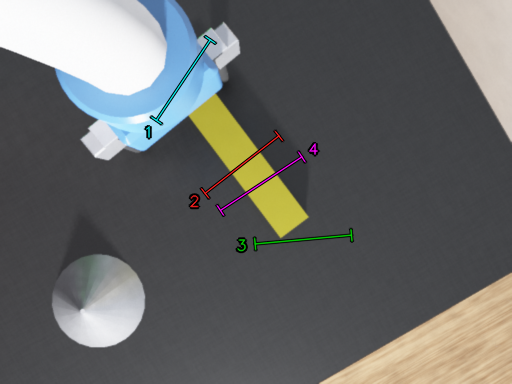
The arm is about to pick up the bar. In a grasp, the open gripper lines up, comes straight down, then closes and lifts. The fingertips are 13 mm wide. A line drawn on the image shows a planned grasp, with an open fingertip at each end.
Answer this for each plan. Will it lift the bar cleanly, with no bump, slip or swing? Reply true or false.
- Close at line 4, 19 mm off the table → true
